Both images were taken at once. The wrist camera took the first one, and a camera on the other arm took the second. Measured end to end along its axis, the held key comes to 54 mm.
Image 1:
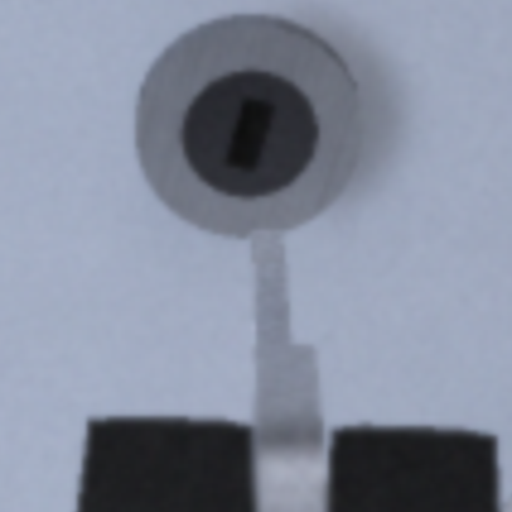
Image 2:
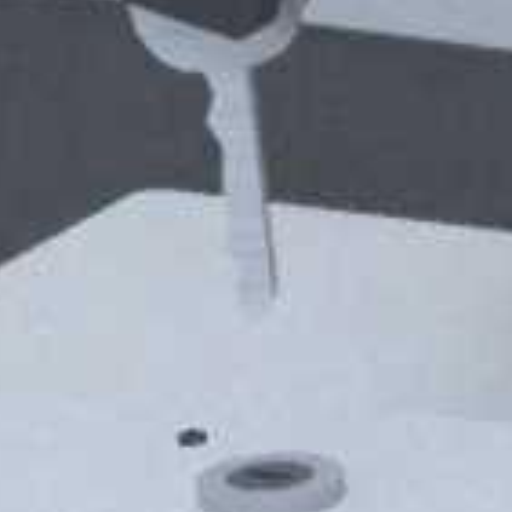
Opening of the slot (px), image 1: [249, 135]
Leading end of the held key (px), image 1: [265, 240]
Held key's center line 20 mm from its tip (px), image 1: [273, 357]
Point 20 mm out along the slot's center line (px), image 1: [265, 229]
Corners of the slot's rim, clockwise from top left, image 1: [244, 97], [276, 105], [255, 172], [223, 164]
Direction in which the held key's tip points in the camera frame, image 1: [-0.02, -0.50, 0.87]
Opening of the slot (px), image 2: [269, 475]
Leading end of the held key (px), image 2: [256, 317]
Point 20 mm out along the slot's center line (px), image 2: [257, 333]
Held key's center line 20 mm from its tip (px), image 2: [237, 167]
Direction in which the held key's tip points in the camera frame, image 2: [0.11, 0.93, 0.34]
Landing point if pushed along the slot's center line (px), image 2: [269, 476]
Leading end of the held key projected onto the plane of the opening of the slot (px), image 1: [248, 135]
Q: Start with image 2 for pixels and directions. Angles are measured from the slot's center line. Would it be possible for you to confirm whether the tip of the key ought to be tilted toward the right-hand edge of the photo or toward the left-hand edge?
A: It ought to be tilted toward the left-hand edge.
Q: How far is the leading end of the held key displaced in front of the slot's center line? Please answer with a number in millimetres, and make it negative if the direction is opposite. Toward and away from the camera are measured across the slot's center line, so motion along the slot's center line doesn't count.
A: 0.1
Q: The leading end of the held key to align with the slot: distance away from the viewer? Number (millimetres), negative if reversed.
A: 0.1
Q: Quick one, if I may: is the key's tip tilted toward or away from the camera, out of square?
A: Away
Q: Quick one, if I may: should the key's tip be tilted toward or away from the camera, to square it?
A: Toward
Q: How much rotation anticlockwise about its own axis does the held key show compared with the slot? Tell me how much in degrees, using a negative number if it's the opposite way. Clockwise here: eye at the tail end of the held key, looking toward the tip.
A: 16
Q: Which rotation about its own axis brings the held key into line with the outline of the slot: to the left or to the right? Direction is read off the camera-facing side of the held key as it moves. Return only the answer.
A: Left
